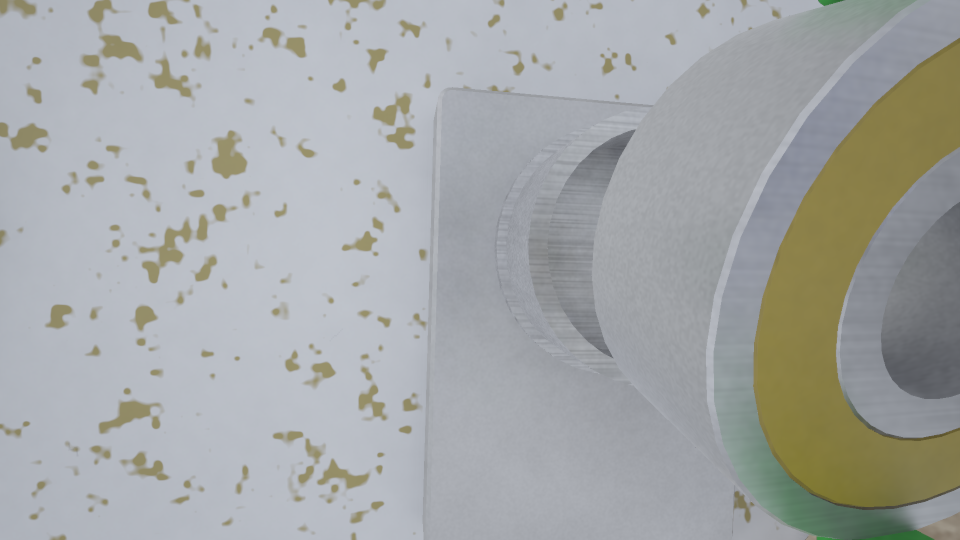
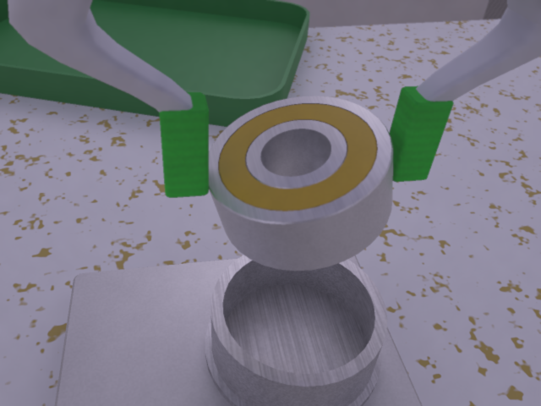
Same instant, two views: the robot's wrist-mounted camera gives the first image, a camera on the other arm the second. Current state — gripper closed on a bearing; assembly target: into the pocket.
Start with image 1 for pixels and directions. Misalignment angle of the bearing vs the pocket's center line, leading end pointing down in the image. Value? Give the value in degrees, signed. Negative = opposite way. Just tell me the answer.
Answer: -15

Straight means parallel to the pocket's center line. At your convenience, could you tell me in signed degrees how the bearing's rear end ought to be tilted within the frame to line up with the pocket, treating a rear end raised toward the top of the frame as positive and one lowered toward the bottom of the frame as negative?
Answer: +15°

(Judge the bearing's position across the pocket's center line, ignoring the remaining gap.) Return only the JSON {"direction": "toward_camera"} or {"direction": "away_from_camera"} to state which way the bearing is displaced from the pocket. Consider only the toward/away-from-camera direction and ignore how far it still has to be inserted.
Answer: {"direction": "toward_camera"}

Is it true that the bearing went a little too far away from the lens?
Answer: No

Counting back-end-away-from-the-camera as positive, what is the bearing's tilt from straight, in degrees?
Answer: 3 degrees
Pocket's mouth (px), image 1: (664, 248)
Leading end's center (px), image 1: (782, 243)
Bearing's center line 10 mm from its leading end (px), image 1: (882, 271)
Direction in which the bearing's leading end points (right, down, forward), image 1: [-0.22, -0.28, 0.94]
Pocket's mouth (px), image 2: (298, 305)
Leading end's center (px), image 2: (304, 200)
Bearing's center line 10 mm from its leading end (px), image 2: (299, 171)
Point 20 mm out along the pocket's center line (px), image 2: (306, 256)
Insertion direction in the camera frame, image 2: [-0.05, 0.76, 0.65]
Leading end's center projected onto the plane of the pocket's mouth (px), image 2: (292, 287)
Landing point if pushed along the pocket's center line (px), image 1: (629, 248)

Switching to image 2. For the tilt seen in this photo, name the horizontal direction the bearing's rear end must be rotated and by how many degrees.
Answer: Right, 12°

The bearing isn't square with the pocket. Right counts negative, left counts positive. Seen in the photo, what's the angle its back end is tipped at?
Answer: 12°

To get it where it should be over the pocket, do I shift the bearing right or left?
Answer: right

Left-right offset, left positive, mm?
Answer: 2.5 mm
